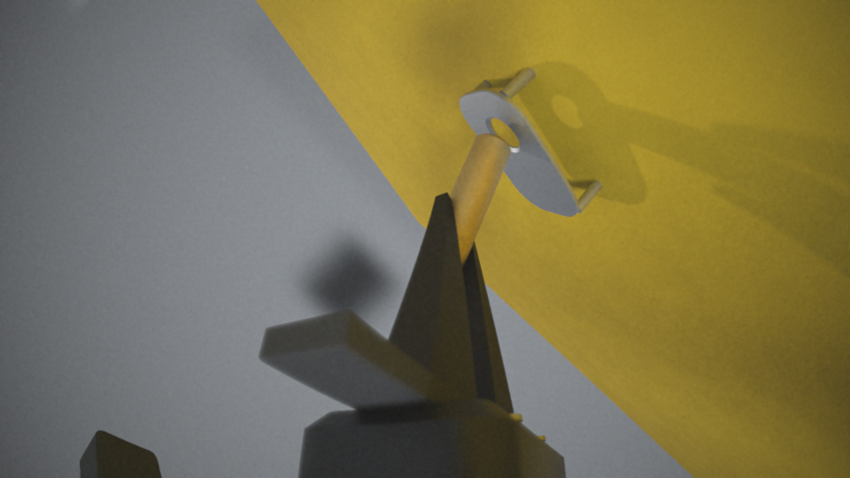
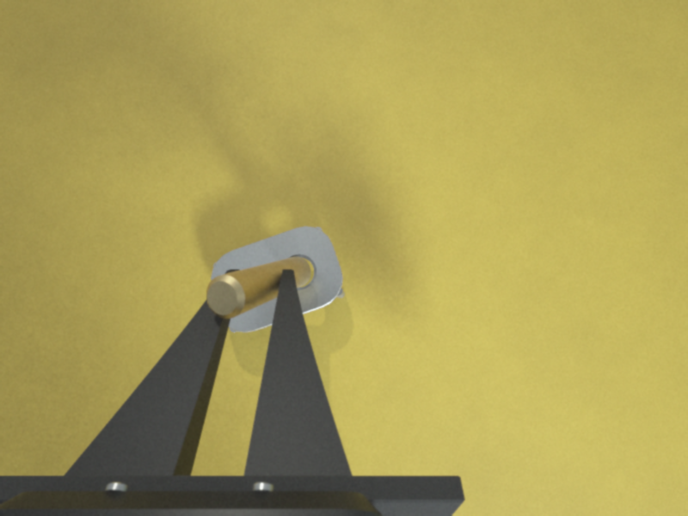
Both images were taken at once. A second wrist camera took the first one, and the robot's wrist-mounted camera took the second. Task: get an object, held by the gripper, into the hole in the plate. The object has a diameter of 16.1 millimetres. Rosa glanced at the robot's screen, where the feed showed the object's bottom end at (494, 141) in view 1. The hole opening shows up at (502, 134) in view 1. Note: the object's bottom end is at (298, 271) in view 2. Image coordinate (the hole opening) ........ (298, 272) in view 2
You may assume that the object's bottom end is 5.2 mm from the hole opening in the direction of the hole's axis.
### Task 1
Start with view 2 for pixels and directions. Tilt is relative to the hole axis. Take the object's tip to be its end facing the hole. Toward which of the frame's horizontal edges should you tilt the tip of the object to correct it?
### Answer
Toward the bottom edge

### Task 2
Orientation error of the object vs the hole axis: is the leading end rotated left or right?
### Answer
Right

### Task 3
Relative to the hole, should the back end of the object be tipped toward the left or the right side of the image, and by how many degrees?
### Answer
Toward the right side, 12.8 degrees
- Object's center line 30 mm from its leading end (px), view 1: (467, 204)
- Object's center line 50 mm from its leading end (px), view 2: (247, 288)
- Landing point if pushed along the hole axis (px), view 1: (502, 133)
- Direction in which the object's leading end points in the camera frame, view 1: [0.41, -0.90, 0.14]
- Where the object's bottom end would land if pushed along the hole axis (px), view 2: (300, 272)
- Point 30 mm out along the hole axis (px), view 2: (286, 262)

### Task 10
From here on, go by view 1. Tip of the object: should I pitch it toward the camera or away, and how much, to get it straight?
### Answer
Toward, 5.1°
